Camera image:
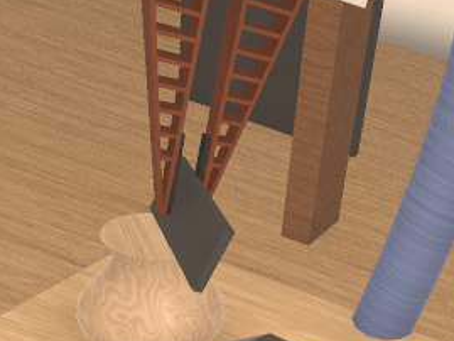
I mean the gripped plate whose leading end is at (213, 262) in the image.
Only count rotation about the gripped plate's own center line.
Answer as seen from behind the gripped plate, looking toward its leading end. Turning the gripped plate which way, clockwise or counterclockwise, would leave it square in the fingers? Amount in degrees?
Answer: clockwise, 15°
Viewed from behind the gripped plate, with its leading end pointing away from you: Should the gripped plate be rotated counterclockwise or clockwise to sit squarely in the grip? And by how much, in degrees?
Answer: clockwise, 15°
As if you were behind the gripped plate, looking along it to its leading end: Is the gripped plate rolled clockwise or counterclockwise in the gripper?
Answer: counterclockwise
